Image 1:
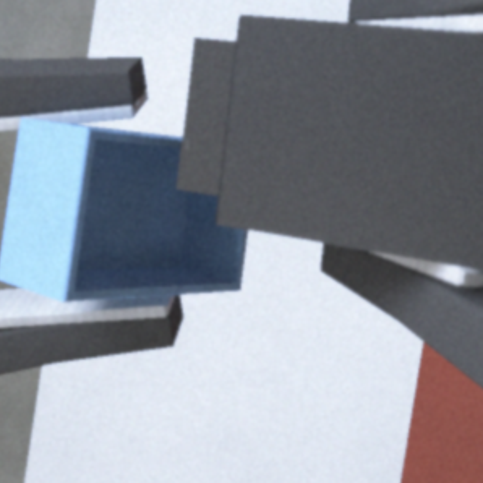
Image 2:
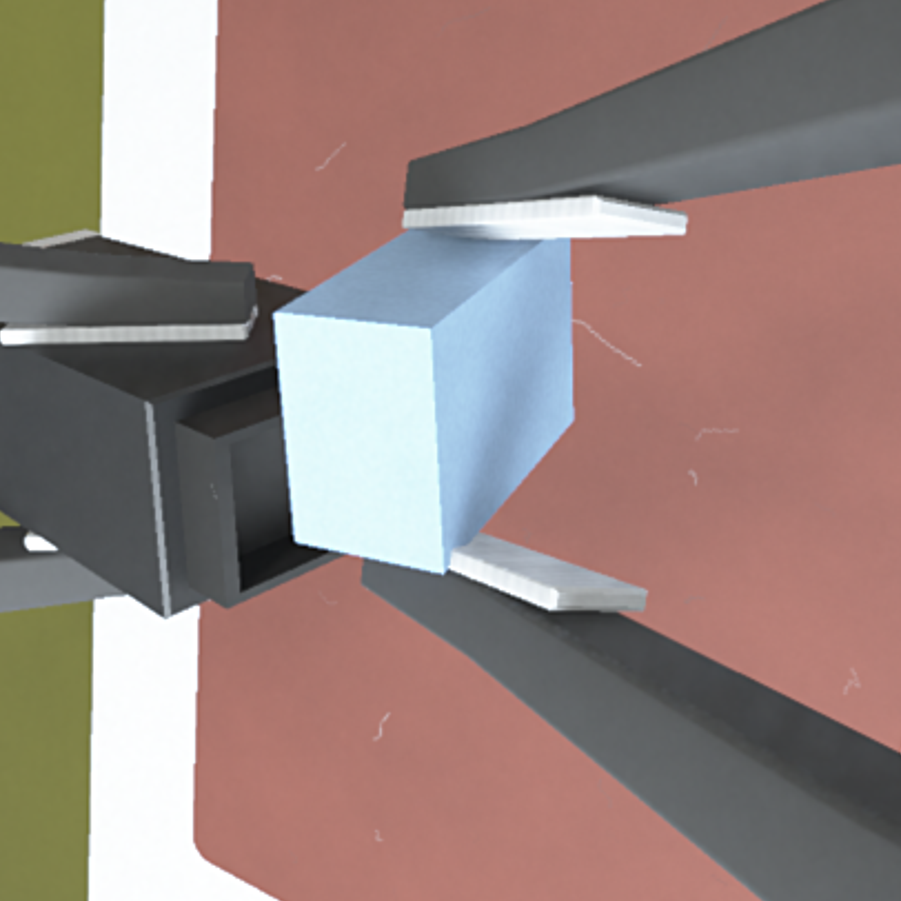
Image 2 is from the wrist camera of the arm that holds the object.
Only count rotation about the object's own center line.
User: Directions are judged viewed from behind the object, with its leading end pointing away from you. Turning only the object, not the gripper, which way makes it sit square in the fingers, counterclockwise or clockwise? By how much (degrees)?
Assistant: 22° clockwise

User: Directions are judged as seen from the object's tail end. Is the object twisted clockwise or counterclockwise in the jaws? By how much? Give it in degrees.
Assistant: 22° counterclockwise
